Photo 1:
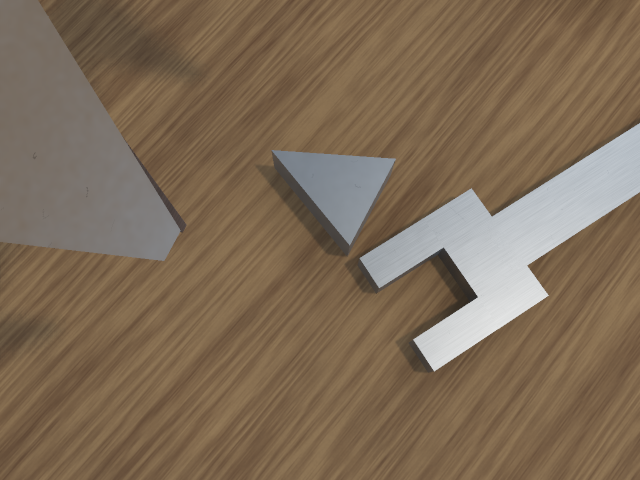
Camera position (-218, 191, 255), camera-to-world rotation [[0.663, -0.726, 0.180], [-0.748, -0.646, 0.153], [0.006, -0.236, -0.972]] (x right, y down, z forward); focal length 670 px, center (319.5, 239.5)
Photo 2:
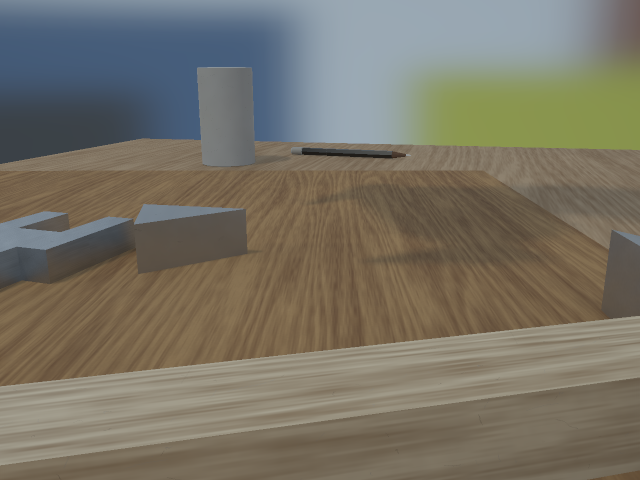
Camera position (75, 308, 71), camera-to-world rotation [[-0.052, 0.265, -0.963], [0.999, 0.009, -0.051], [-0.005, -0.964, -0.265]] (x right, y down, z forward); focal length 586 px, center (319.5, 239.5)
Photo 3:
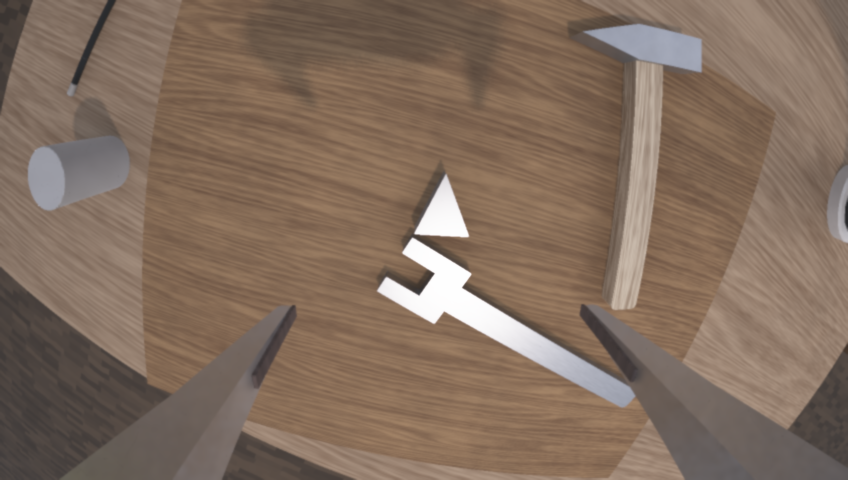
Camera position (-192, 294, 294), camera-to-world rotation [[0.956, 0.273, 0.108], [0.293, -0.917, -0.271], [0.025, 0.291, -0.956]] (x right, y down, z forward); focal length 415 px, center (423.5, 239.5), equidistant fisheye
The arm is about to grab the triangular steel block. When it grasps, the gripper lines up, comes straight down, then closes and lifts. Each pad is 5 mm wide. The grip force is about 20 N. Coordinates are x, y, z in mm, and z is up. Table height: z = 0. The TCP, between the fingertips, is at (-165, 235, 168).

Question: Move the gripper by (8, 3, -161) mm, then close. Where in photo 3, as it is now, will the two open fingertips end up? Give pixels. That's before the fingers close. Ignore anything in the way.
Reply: (368, 207) and (508, 208)

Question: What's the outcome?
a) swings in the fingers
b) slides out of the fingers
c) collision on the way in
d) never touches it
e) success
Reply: e

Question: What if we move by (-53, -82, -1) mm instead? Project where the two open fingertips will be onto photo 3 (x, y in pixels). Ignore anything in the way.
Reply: (169, 423) and (379, 446)

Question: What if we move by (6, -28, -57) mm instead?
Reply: (326, 310) and (527, 310)

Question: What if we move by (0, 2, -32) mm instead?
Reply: (317, 271) and (555, 271)

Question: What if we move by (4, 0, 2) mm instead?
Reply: (306, 316) and (591, 314)

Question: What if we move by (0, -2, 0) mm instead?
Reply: (295, 314) and (578, 313)

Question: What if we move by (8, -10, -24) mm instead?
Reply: (325, 310) and (565, 309)

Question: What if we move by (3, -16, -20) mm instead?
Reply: (309, 325) and (553, 324)

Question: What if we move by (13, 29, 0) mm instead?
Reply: (350, 244) and (639, 246)
